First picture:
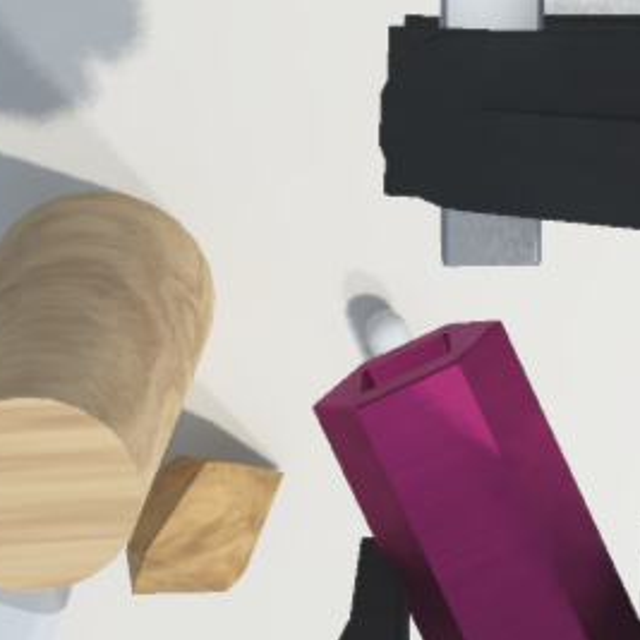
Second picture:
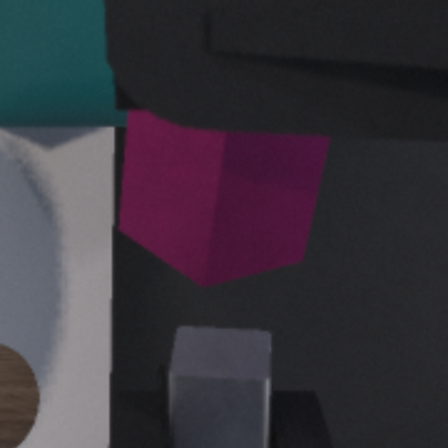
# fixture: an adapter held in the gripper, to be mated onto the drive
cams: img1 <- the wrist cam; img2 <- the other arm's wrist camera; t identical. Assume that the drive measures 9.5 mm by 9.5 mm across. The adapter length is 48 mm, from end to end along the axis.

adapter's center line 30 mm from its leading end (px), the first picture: (528, 623)
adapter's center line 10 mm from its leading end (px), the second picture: (226, 139)
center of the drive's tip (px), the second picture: (221, 352)
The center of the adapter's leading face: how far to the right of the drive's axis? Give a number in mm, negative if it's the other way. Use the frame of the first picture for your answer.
-8
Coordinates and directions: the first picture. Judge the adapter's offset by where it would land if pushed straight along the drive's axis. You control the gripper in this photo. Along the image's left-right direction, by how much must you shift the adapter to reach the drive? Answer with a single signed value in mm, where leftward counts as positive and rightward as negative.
-8 mm
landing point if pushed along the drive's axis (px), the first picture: (404, 250)
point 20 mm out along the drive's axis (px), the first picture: (488, 443)
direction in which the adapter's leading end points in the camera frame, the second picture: [-0.05, 0.75, 0.66]
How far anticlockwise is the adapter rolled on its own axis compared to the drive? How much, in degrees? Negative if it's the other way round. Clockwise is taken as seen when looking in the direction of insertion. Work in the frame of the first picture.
-2
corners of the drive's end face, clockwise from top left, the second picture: (177, 325), (271, 331), (269, 380), (168, 374)
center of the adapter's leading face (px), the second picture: (216, 207)
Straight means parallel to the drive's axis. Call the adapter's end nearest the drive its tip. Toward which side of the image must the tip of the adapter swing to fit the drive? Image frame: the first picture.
Right
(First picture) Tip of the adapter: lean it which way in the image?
Right
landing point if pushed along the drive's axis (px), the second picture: (214, 310)
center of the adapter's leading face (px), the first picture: (405, 361)
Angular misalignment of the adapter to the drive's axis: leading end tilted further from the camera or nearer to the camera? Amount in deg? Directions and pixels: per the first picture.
further, 6 deg
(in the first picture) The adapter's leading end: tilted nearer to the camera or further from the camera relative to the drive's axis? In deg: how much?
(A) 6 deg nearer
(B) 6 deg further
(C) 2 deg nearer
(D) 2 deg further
B
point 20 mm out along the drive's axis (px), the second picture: (224, 162)
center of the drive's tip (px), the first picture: (489, 252)
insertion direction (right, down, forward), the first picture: [-0.01, -0.98, -0.18]
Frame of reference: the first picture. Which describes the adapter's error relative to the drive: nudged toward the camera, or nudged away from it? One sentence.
It's nudged away from the camera.
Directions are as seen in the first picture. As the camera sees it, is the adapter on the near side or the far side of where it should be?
the far side
